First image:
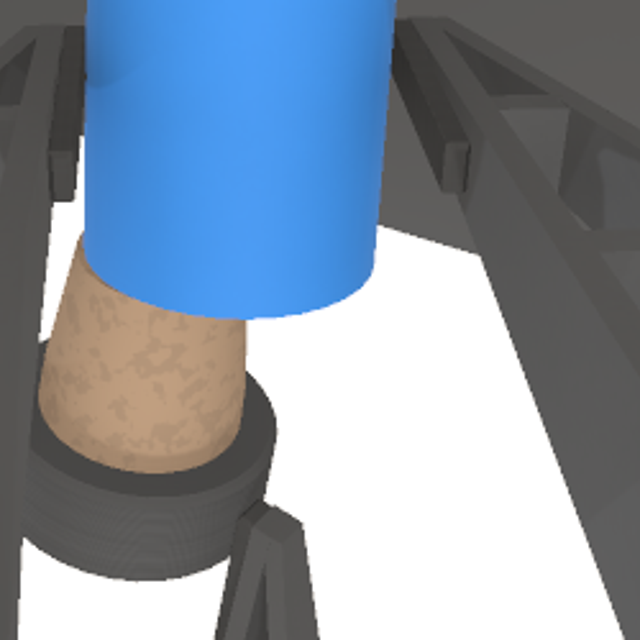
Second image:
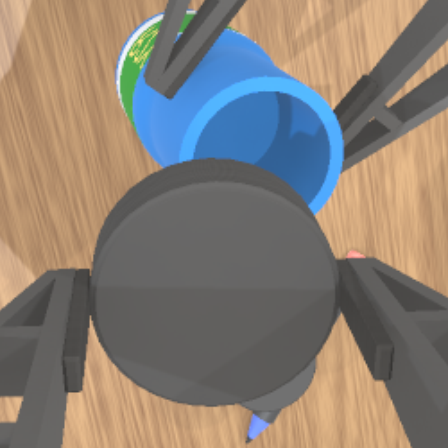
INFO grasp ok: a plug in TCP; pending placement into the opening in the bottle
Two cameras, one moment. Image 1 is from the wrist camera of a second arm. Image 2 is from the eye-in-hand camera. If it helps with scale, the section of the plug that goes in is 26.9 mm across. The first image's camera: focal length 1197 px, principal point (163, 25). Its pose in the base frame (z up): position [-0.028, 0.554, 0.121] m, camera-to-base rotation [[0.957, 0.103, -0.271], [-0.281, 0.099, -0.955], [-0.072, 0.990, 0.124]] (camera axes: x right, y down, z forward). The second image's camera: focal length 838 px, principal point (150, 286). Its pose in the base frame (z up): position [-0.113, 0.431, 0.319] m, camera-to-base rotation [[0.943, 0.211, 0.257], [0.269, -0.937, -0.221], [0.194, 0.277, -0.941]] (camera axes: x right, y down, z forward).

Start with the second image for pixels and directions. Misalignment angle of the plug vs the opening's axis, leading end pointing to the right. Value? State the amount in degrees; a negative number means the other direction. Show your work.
Leading end at (199, 217)
30 mm back along its center line: (212, 286)
If it were straight, that would be at (238, 283)
The difference has a component of 26.0 px to the left
At about 6.29 px/mm, that's 26.0 / 6.29 = 4.1 mm
Its tail end leans asin(4.1 / 30) = 8° that way, so its leading end points to the right
=> 8

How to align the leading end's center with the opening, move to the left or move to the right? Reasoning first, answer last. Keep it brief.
Leading end at (199, 217), opening at (262, 162)
Gap along the axis ≈ 8.3 mm
Pushed straight in, it lands at (190, 203)
Its miss has a component of 69.9 px to the left
Scale that way ≈ 4.99 px/mm
Offset = 69.9 / 4.99 = 14.0 mm
=> Right

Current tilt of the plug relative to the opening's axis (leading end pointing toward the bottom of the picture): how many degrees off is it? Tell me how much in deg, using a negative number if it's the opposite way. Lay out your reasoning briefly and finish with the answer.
Leading end at (199, 217)
30 mm back along its center line: (212, 286)
If it were straight, that would be at (238, 283)
The difference has a component of 2.2 px toward the bottom of the picture
At about 5.84 px/mm, that's 2.2 / 5.84 = 0.4 mm
Its tail end leans asin(0.4 / 30) = 1° that way, so its leading end points toward the top of the picture
=> -1

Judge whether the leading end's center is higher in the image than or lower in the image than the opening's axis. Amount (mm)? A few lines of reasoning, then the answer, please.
Leading end at (199, 217), opening at (262, 162)
Gap along the axis ≈ 8.3 mm
Pushed straight in, it lands at (190, 203)
Its miss has a component of 37.7 px toward the bottom of the picture
Scale that way ≈ 4.9 px/mm
Offset = 37.7 / 4.9 = 7.7 mm
=> Lower, 7.7 mm
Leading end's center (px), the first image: (163, 255)
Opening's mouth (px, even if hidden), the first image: (228, 246)
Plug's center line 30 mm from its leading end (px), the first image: (133, 444)
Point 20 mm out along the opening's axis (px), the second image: (293, 194)
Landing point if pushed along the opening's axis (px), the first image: (164, 195)
